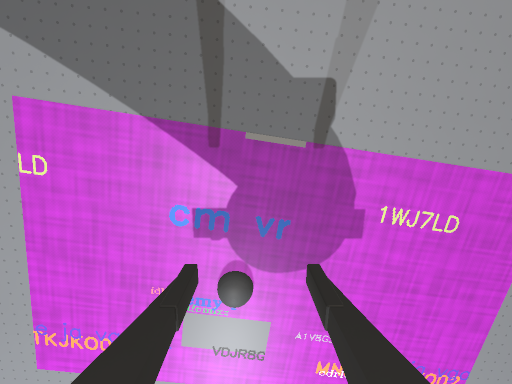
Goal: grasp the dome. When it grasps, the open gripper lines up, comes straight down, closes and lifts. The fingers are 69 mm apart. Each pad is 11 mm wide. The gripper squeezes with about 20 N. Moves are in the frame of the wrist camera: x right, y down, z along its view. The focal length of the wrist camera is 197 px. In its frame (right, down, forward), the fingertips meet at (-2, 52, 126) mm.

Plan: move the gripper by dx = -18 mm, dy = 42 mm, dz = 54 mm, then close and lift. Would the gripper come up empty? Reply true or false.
true
